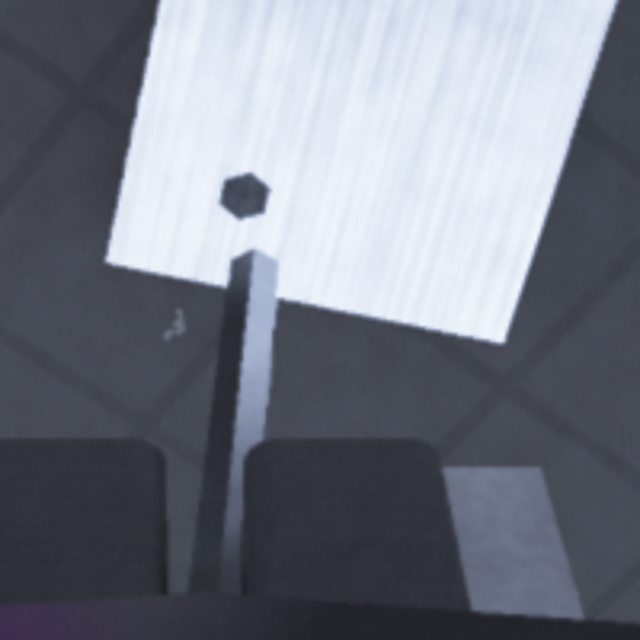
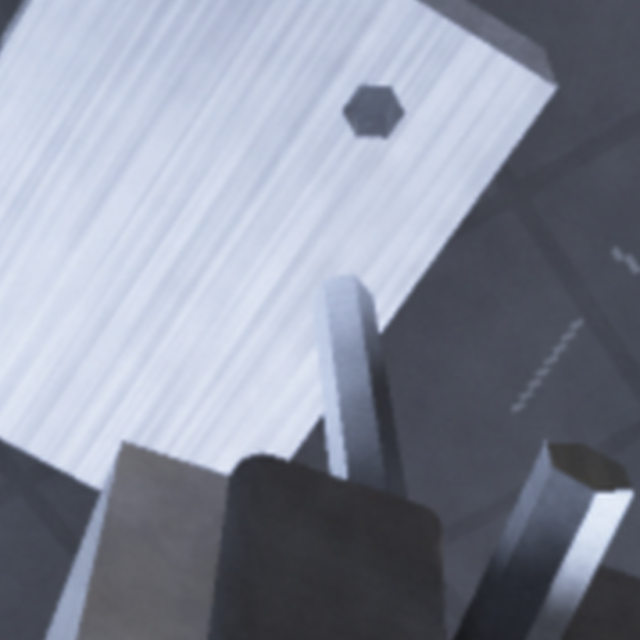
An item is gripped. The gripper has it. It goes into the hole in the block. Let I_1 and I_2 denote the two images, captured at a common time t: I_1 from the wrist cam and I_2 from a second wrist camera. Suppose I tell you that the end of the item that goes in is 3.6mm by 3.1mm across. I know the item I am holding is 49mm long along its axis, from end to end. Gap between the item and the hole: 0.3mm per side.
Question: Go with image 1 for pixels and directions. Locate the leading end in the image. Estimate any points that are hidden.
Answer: (254, 270)
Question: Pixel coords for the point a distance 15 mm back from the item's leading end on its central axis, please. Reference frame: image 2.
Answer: (359, 422)
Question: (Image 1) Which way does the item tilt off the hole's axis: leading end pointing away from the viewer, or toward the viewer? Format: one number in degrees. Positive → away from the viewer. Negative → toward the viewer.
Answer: -1
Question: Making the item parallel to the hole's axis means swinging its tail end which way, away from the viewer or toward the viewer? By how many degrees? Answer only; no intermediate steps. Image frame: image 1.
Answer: 1 degree toward
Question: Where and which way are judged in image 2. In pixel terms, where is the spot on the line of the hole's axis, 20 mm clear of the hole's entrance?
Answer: (383, 234)
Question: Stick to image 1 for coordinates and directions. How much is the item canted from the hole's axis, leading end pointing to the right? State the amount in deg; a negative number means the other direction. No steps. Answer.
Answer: 2
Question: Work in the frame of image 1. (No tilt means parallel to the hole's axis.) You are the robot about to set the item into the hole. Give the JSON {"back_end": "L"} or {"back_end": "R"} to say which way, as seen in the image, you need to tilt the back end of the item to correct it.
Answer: {"back_end": "R"}
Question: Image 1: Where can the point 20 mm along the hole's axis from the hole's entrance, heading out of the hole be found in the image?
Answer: (240, 323)
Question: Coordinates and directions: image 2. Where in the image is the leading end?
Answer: (342, 298)
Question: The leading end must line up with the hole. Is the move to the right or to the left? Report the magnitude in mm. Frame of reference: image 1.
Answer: 0.8 mm left
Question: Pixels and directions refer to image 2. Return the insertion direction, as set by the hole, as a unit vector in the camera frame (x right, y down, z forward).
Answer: [-0.04, -0.46, 0.89]
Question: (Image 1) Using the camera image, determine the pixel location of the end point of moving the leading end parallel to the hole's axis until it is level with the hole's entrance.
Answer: (257, 143)
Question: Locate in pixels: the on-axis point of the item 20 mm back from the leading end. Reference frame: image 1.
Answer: (236, 439)
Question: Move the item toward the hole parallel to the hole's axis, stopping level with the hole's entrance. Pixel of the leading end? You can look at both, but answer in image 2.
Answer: (337, 165)
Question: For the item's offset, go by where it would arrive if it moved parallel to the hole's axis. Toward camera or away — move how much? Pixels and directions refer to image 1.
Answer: 4.4 mm away from the camera.
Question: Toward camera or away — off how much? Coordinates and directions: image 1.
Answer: 4.4 mm toward the camera.
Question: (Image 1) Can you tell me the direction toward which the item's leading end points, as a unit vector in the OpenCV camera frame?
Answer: [0.07, -0.49, 0.87]
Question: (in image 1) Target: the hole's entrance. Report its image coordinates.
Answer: (244, 196)
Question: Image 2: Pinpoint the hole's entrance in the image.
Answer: (373, 111)
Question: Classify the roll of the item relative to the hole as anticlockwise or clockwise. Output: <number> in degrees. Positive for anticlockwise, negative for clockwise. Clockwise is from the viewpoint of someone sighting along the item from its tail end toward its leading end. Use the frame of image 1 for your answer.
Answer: 12
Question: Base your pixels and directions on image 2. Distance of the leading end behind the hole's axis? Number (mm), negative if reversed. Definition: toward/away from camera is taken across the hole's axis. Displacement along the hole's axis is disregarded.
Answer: 3.6
